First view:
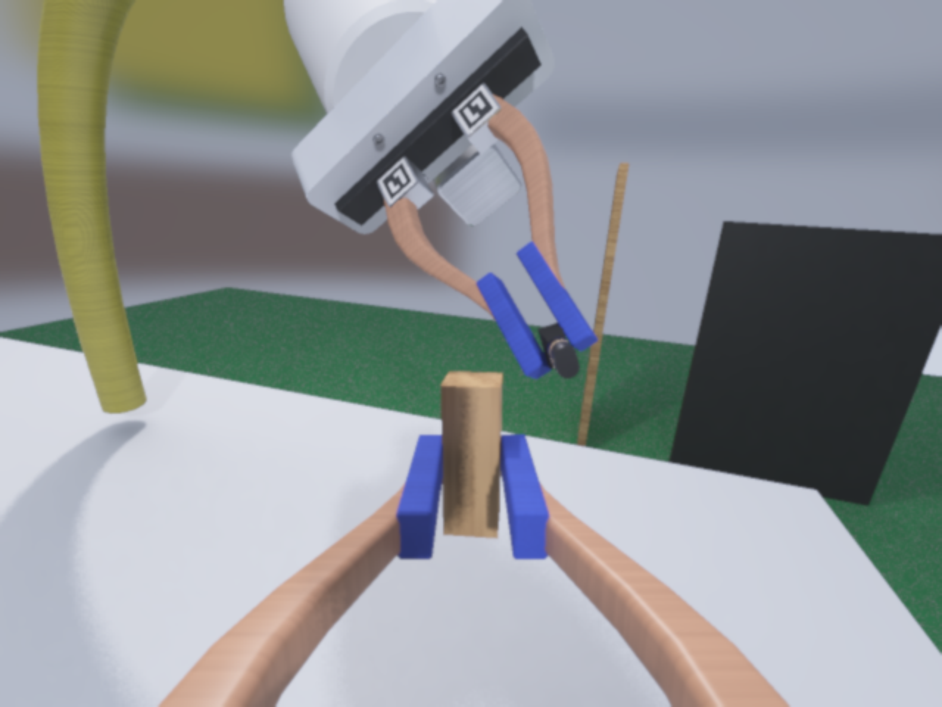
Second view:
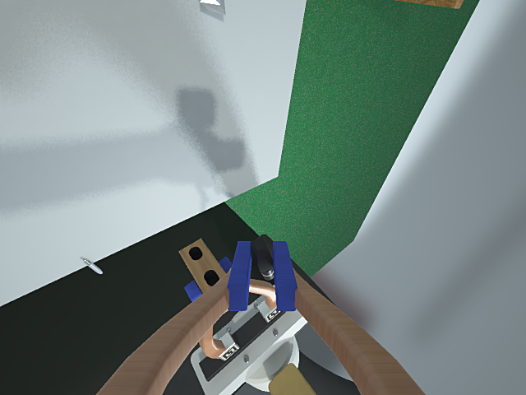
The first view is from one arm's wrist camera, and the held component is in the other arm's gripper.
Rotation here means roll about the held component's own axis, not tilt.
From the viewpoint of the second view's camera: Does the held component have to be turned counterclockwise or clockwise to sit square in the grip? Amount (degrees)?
20 degrees clockwise
